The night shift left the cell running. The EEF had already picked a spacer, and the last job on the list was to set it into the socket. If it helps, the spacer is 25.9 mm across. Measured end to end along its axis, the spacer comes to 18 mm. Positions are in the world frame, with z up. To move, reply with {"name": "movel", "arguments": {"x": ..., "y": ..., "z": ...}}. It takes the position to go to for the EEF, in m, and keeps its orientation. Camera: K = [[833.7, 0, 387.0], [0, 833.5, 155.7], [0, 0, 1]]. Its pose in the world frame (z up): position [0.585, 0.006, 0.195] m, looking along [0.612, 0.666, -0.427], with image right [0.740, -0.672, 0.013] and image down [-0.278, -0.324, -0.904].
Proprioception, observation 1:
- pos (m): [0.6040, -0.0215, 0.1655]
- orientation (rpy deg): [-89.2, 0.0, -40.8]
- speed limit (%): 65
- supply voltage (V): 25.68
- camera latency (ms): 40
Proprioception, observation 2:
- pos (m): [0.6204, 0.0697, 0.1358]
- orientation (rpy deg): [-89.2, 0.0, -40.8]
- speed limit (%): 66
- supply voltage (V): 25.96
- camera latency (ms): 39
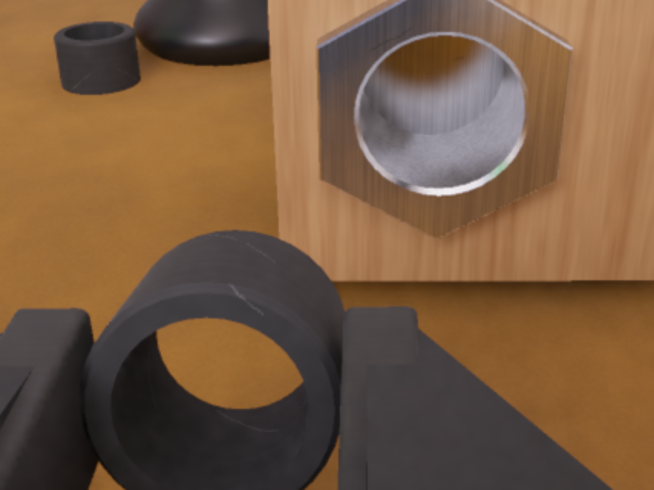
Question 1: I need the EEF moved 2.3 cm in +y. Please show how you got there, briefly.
Now at [0.6204, 0.0697, 0.1358]
Move by [0.0000, 0.0230, 0.0000]
x: 0.6204 + 0.0000 = 0.6204
y: 0.0697 + 0.0230 = 0.0927
z: 0.1358 + 0.0000 = 0.1358
Final answer: {"name": "movel", "arguments": {"x": 0.6204, "y": 0.0927, "z": 0.1358}}
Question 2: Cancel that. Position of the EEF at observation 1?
[0.6040, -0.0215, 0.1655]
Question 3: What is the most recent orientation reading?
[-89.2, 0.0, -40.8]
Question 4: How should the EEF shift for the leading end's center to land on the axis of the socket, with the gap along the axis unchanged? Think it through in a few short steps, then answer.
Now at [0.6204, 0.0697, 0.1358]
Move by [0.0214, -0.0186, 0.0057]
x: 0.6204 + 0.0214 = 0.6418
y: 0.0697 - 0.0186 = 0.0511
z: 0.1358 + 0.0057 = 0.1415
Final answer: {"name": "movel", "arguments": {"x": 0.6418, "y": 0.0511, "z": 0.1415}}
